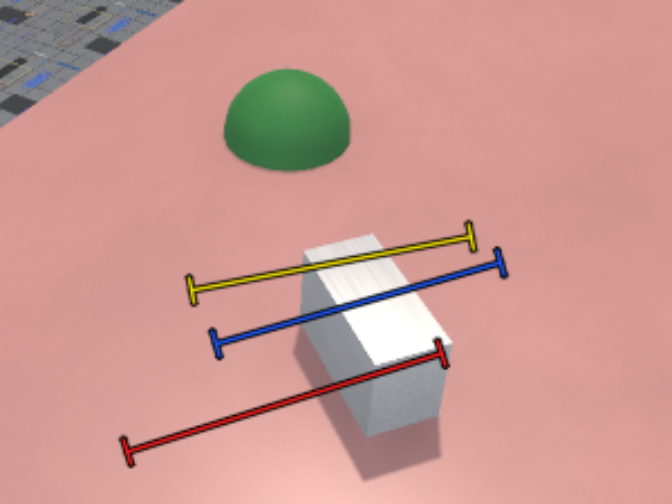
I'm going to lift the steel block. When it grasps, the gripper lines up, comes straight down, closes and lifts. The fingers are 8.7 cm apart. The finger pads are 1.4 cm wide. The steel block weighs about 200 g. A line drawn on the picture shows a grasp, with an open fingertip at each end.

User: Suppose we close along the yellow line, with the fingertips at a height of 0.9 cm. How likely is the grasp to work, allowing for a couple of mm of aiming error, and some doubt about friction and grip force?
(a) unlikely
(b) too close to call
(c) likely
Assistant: a
